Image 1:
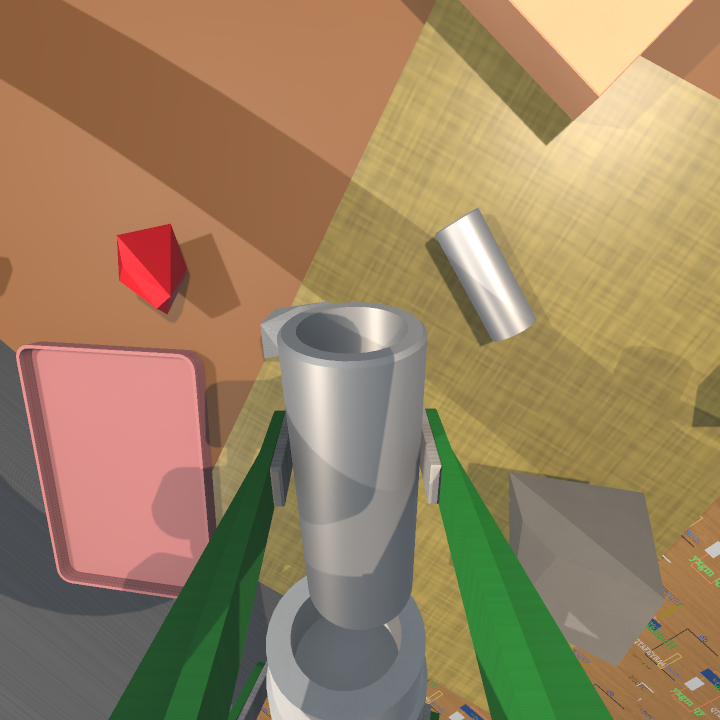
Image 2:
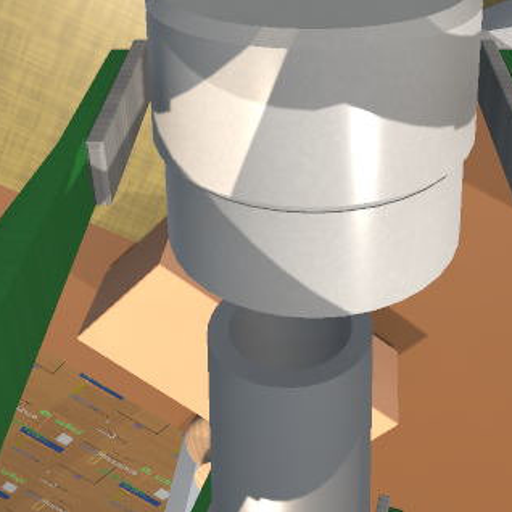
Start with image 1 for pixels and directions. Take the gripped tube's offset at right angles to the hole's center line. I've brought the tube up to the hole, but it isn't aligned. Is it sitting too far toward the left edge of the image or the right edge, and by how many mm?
The right edge, 4.2 mm
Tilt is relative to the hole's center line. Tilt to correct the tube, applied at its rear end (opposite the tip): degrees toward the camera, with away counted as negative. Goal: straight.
-3°
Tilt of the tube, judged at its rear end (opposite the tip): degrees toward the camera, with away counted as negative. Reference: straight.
3°
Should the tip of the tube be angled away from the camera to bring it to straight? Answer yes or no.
no
